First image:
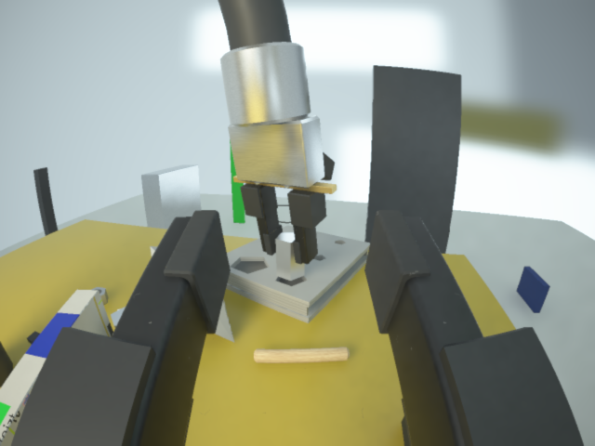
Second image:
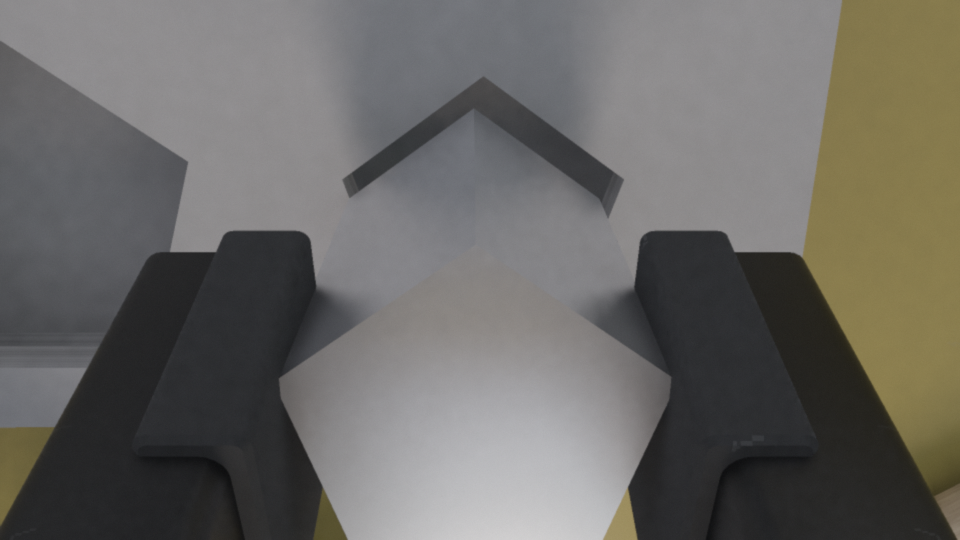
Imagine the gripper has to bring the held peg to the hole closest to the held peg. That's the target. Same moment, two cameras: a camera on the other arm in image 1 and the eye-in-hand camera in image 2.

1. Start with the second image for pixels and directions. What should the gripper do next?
It's lined up and straight, so guide it straight in.
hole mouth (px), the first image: [291, 277]
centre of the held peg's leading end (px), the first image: [290, 273]
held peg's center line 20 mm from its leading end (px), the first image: [290, 257]
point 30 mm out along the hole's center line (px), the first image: [291, 253]
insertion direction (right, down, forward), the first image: [-0.01, 0.95, 0.31]
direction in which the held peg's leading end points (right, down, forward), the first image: [-0.01, 0.95, 0.31]
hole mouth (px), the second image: [483, 222]
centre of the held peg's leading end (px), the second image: [473, 237]
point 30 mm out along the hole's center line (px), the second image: [486, 326]
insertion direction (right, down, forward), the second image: [0.00, -0.39, 0.92]
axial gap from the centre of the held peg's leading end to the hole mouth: 5.2 mm
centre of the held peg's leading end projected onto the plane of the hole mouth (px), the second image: [473, 222]
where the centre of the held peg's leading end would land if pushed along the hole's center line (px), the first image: [290, 277]
